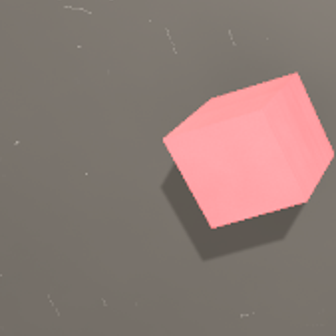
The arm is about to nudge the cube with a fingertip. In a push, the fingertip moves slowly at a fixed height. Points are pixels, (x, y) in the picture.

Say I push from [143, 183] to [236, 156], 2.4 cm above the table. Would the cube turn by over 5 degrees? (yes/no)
no
